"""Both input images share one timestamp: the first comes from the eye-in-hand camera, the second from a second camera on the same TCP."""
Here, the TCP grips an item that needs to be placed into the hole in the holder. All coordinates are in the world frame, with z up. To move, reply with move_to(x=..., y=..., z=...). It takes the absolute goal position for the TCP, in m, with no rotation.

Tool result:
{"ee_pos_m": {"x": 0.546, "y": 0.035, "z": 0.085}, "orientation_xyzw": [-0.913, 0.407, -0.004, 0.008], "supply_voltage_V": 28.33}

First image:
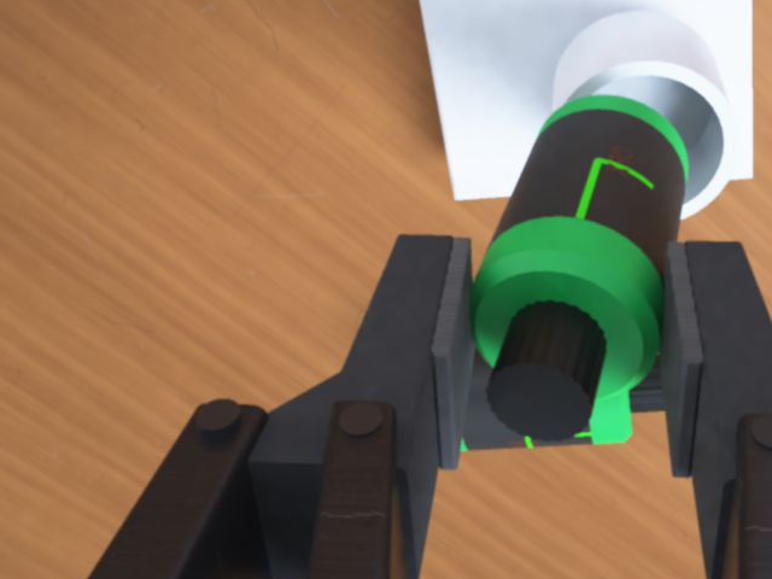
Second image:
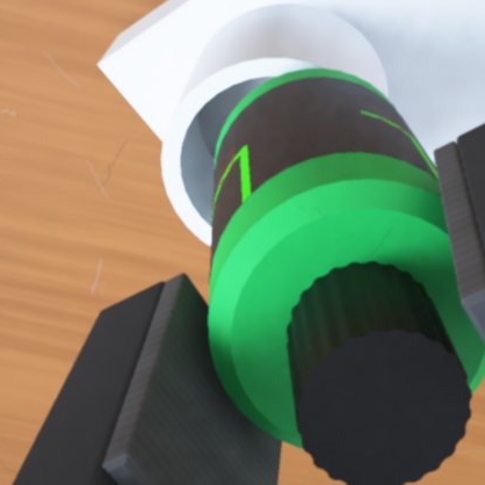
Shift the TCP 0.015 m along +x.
move_to(x=0.561, y=0.035, z=0.085)
